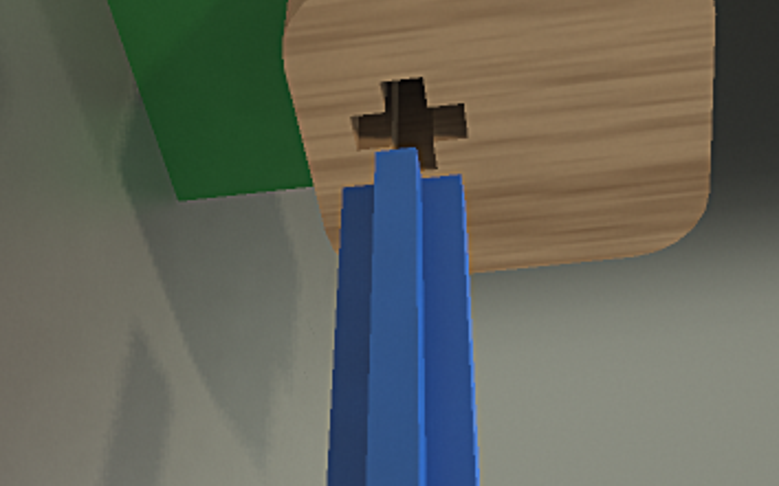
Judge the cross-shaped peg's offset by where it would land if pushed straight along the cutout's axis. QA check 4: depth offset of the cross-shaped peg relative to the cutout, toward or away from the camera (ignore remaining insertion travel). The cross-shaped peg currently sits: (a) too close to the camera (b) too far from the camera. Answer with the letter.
a
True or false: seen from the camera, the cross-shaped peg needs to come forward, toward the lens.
False
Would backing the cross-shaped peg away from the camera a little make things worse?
No
